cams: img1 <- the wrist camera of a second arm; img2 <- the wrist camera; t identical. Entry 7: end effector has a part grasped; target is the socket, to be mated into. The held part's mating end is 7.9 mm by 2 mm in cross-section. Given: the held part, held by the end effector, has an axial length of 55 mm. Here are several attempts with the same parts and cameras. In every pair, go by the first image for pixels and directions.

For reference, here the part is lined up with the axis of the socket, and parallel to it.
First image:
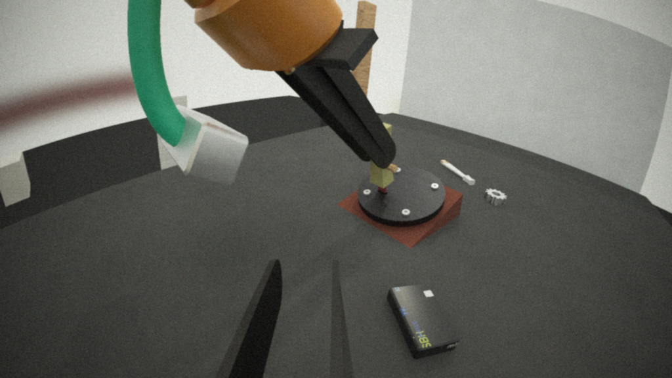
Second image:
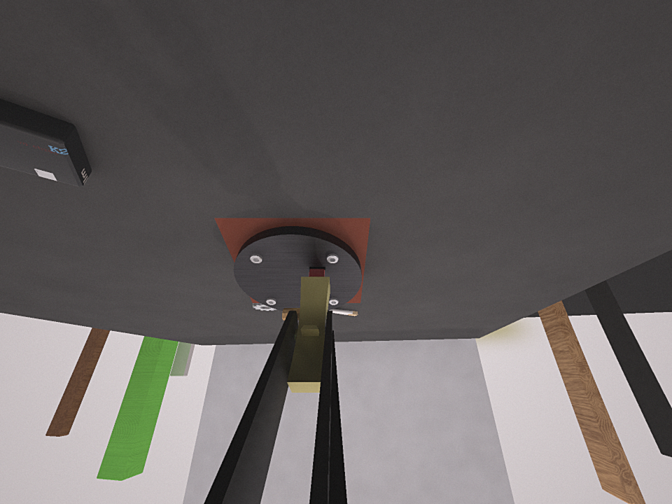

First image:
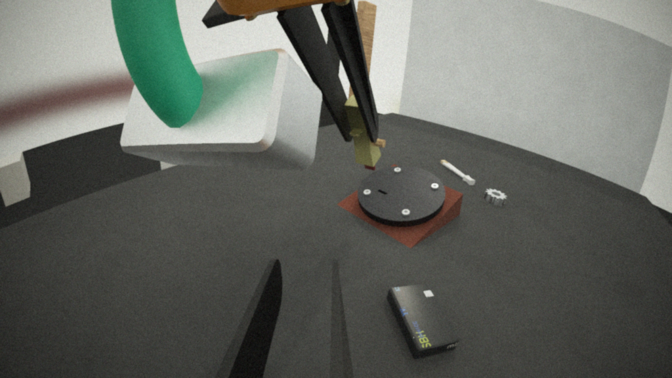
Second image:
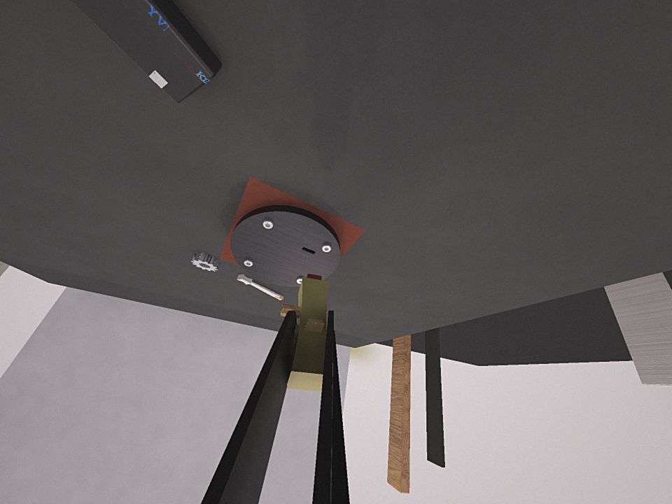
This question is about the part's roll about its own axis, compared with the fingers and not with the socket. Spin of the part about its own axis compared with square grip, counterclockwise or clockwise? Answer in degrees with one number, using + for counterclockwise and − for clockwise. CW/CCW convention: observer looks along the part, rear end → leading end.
-15
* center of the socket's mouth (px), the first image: [382, 191]
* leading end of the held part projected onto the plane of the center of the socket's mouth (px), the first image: [372, 198]

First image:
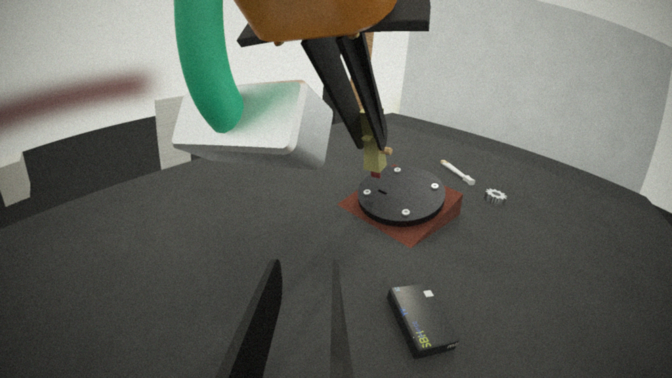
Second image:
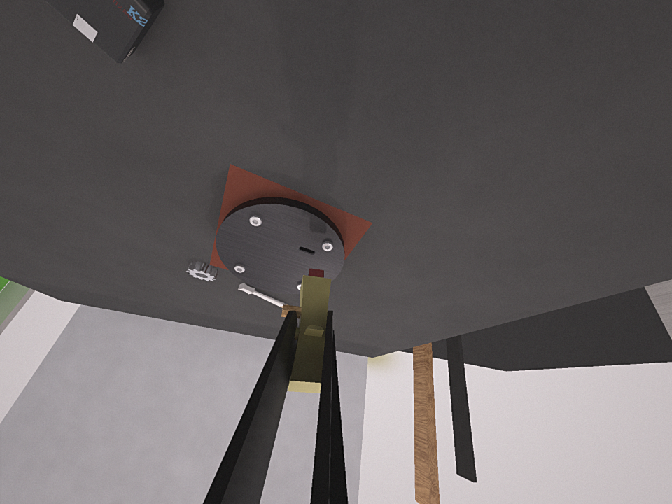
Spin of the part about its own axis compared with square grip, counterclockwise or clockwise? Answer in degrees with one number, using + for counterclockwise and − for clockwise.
-13
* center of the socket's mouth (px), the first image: [382, 191]
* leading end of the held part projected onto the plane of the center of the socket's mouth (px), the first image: [376, 188]

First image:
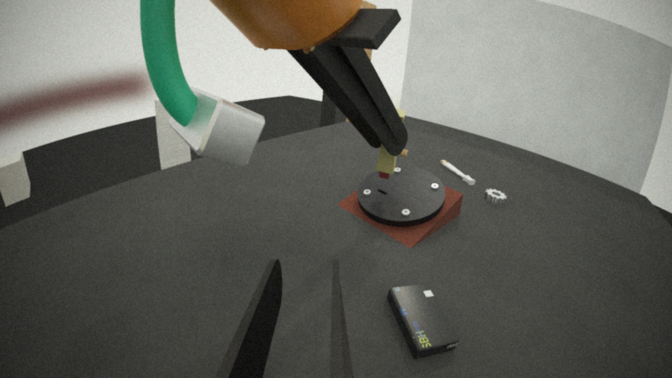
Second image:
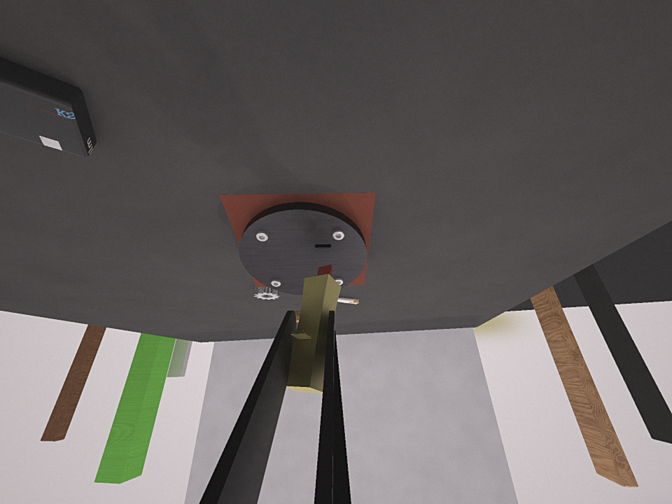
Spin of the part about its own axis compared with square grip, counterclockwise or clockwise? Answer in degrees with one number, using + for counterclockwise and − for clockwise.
28
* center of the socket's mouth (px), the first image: [382, 191]
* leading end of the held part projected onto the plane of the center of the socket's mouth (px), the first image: [384, 188]

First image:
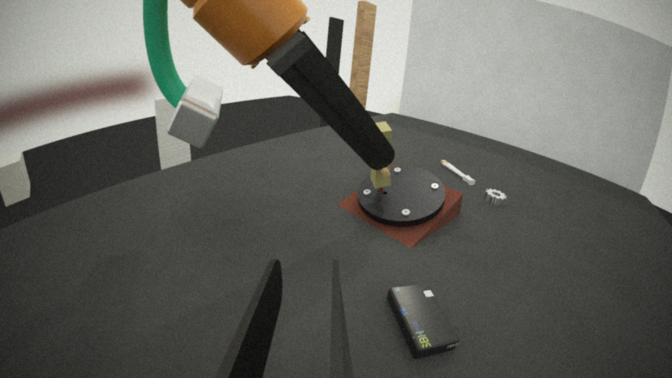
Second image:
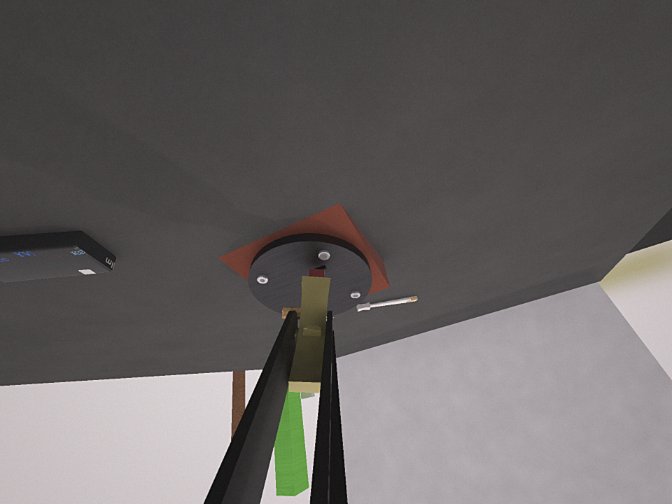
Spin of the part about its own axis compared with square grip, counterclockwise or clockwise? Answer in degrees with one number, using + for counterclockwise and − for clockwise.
-7
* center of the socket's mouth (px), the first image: [382, 191]
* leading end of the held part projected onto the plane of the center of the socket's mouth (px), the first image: [380, 192]
